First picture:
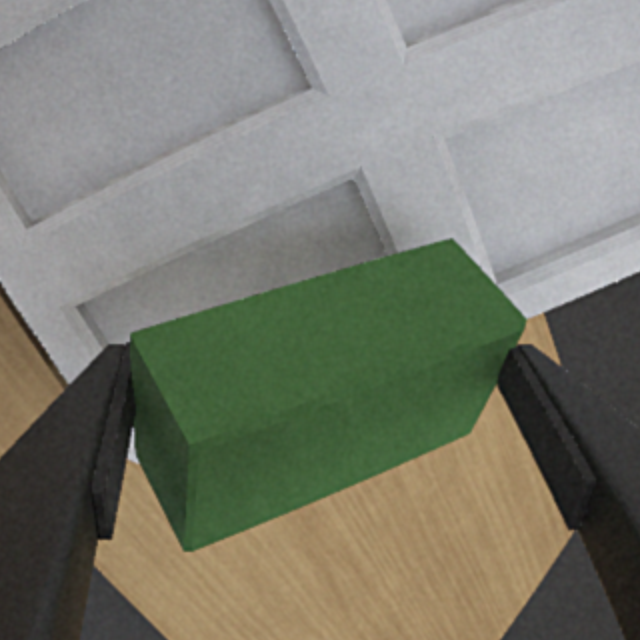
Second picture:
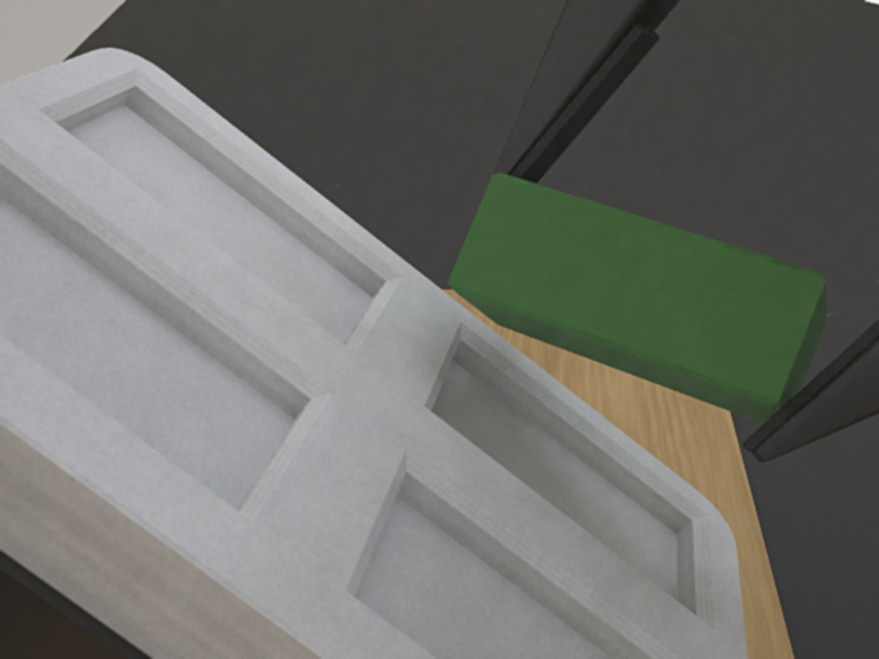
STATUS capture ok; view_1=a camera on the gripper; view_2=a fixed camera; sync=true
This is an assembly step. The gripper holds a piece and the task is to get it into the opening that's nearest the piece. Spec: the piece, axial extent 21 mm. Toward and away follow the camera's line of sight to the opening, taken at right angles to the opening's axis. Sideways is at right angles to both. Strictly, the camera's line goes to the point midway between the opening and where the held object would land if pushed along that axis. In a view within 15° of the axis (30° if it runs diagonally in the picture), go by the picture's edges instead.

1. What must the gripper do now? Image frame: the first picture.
Tilt the piece's tail end 25 deg to the left and 24 deg nearer to the camera, pivoting on its leading end. Twist it 26 deg anticlockwise, as seen from its tail end. Move the piece 7.7 mm to the left and 5.4 mm further from the camera. Then slide it straight in.
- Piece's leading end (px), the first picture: [292, 341]
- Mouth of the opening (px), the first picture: [245, 316]
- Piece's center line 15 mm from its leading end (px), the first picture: [340, 410]
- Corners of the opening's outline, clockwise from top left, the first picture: [73, 311], [355, 181], [416, 324], [152, 432]
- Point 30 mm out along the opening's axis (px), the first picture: [247, 403]
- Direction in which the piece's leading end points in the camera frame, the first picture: [-0.44, -0.72, 0.54]
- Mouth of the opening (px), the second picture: [579, 465]
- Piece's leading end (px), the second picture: [617, 360]
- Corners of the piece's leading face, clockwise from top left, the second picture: [452, 289], [770, 405], [778, 429], [498, 325]
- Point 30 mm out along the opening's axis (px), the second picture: [695, 351]
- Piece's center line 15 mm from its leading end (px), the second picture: [650, 278]
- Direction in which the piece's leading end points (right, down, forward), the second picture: [-0.38, 0.92, -0.07]
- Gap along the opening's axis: 21.0 mm
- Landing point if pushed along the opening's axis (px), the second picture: [538, 441]
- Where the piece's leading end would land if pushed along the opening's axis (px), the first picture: [284, 287]
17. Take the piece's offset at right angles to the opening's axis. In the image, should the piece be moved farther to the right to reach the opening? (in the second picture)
Yes
